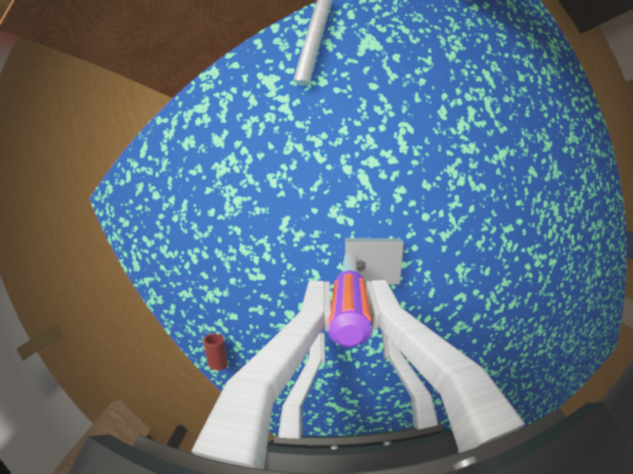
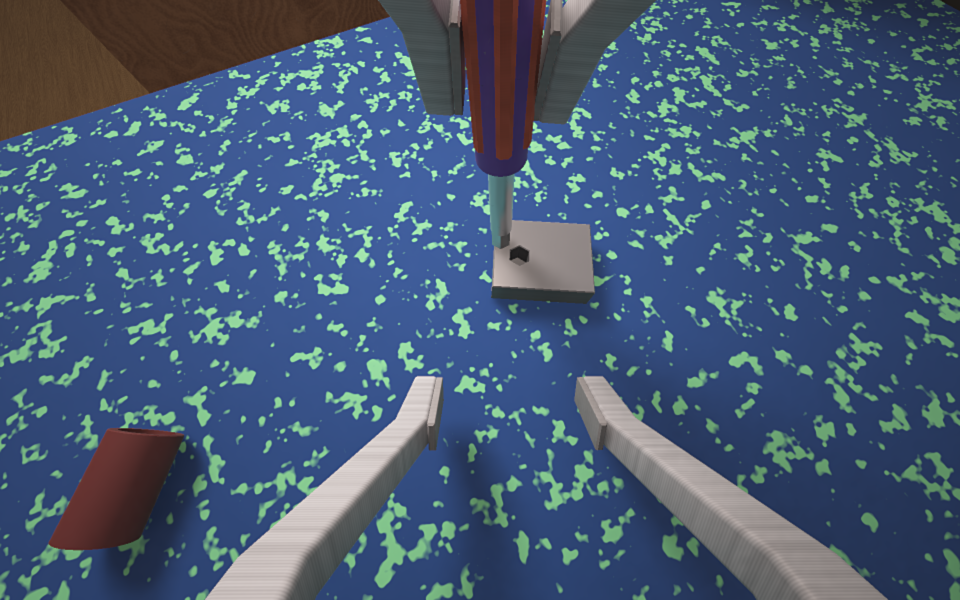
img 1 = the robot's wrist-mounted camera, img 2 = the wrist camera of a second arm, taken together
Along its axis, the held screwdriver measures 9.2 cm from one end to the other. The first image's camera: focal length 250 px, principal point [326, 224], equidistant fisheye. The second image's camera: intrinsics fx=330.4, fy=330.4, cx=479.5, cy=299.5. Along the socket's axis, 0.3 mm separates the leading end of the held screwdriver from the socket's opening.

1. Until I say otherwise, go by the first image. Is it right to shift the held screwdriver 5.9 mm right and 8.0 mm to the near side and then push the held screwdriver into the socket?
No. That move goes the wrong way. Swing the held screwdriver's back end 3° right, pivoting on its leading end. Shift the held screwdriver 5.9 mm right and 8.0 mm to the far side. Then slide it straight in.
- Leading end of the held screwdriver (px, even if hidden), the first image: [349, 258]
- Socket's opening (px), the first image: [360, 266]
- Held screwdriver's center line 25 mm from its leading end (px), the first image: [349, 270]
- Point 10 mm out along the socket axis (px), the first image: [362, 271]
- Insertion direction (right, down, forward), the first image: [0.03, -0.17, 0.98]
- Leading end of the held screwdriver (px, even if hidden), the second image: [501, 241]
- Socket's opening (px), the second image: [519, 255]
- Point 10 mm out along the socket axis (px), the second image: [522, 242]
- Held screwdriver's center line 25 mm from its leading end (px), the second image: [501, 201]
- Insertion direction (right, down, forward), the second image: [0.00, 0.38, 0.93]
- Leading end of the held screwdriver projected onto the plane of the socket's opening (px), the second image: [500, 241]
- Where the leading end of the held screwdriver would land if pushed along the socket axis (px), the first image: [349, 258]
